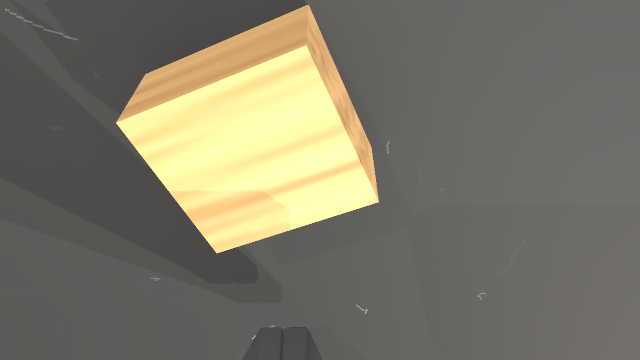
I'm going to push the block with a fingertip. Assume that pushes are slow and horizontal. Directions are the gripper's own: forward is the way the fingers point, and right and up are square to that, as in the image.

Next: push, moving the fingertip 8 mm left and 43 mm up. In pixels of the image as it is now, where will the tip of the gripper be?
[225, 187]

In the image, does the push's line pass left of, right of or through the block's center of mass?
Left of it

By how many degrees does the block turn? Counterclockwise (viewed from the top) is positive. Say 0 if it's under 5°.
-21

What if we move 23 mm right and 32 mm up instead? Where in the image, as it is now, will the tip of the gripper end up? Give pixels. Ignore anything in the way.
[398, 232]
